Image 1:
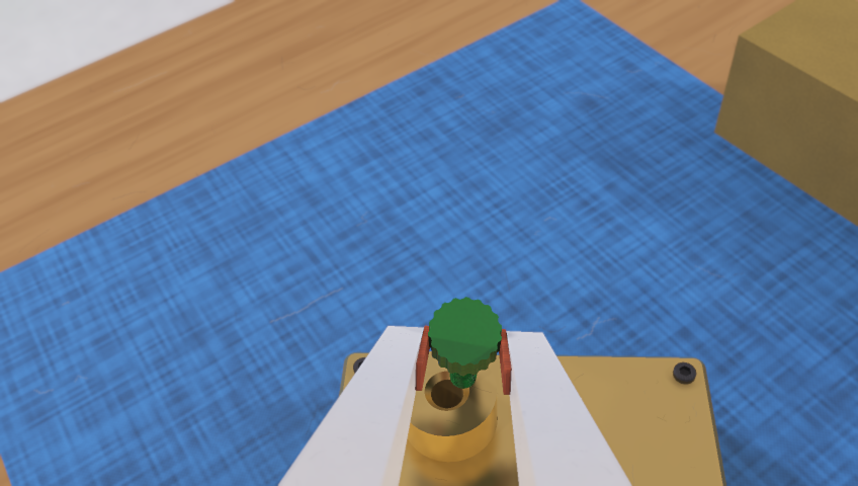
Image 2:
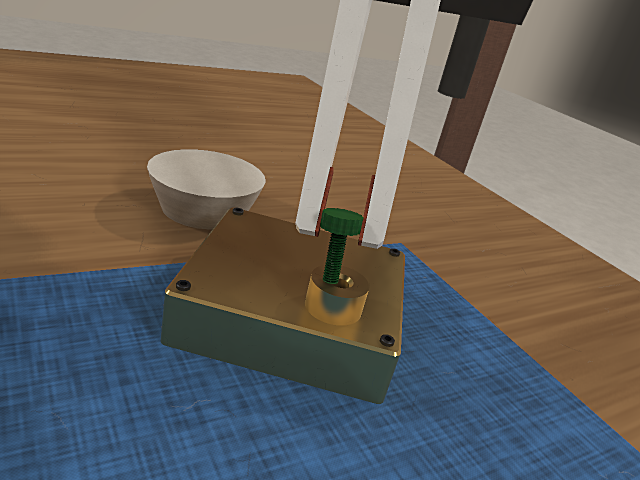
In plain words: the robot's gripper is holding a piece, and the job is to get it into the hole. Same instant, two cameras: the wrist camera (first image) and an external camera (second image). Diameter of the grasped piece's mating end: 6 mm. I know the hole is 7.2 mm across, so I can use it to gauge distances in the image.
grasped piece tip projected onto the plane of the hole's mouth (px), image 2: [329, 282]
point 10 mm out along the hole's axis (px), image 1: [444, 366]
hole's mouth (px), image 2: [340, 280]
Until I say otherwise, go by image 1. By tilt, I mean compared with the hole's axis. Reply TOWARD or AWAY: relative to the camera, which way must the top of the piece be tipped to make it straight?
AWAY
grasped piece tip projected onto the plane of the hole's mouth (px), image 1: [463, 377]
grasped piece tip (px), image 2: [330, 281]
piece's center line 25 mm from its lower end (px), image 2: [342, 214]
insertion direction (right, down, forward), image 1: [0.07, 0.65, 0.76]
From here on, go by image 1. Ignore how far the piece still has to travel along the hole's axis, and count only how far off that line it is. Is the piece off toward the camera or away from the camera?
away from the camera
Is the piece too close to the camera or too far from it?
Too far
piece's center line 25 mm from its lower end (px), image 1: [465, 331]
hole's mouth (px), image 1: [446, 390]
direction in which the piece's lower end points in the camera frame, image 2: [-0.17, 0.94, 0.29]
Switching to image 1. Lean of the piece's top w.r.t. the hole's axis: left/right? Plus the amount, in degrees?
right, 2°
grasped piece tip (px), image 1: [463, 376]
